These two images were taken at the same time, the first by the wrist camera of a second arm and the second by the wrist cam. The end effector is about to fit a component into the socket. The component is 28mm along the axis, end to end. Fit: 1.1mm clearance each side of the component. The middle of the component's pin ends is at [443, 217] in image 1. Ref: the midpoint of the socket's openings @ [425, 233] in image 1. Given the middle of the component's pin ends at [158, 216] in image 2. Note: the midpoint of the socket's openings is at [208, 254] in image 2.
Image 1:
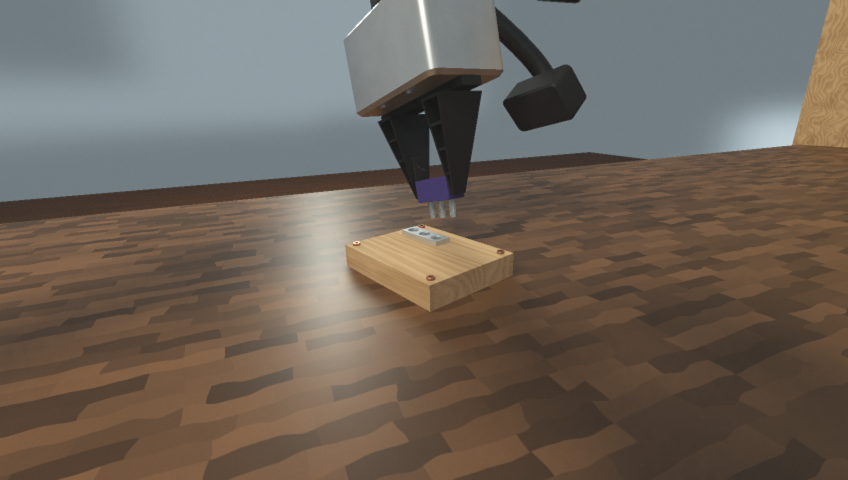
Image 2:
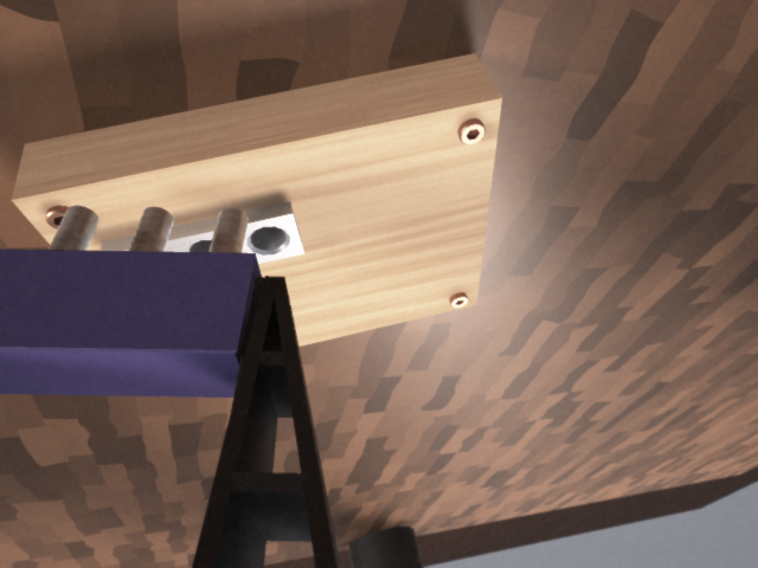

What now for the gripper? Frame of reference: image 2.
Swing the component's back end 13.1° right and 3.6° towards the camera, pivoting on its leading end. Turn it 4.8° counterclockwise, as seen from its back end. Shift the component 8.1 mm right and 17.1 mm away from the camera. Then slide it straight in.
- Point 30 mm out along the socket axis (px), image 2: [215, 392]
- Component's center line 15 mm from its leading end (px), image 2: [132, 293]
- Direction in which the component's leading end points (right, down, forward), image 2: [0.01, -0.80, 0.60]
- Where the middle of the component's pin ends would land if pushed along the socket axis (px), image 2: [158, 186]
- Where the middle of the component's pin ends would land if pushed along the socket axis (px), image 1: [443, 227]
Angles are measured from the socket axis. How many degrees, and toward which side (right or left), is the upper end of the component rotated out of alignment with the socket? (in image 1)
8.2° to the left
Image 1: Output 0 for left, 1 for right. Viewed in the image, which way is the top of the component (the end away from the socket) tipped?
0
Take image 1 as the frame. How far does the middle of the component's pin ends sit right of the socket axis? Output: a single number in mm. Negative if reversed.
12.8
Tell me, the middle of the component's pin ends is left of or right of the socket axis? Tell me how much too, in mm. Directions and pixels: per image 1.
12.8 mm right
